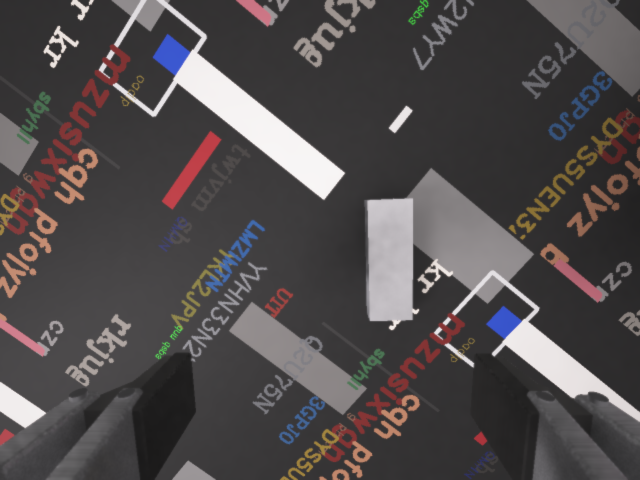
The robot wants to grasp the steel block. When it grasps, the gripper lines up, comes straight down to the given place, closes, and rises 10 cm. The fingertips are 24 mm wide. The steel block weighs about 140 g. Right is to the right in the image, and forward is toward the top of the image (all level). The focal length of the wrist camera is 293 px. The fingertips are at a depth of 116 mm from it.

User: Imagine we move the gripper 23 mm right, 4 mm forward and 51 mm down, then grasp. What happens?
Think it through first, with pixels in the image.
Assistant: Open fingertips: [274, 321] and [470, 321]
Their height above the table: 6 mm
Way in: clear.
The fingers overlap it by 6 mm from their tips.
Width at the pads: 23 mm
Once gripped, the pads press on it head-on.
Weight: about 140 g
Center of mass: [388, 259], 29 mm horizontally from the middle of where it's gripped
The pads can hold that.
Answer: It's held firmly, and lifts cleanly.

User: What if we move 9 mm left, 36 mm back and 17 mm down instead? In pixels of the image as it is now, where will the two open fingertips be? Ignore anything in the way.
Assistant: [197, 428] and [429, 430]

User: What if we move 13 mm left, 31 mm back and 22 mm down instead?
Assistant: [192, 413] and [417, 415]

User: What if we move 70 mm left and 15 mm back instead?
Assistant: [31, 412] and [293, 414]

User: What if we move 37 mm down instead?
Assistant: [226, 338] and [437, 338]

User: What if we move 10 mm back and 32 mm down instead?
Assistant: [223, 360] and [439, 361]

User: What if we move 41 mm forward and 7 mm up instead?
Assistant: [178, 290] and [489, 289]
